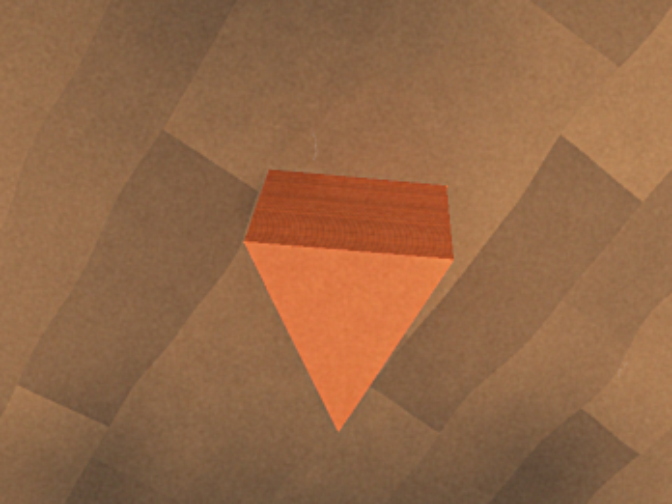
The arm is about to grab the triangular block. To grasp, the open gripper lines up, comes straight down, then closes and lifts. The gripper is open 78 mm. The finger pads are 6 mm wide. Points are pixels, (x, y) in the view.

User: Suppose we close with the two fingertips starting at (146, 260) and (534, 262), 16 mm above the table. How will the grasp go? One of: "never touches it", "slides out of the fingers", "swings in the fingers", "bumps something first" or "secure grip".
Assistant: secure grip
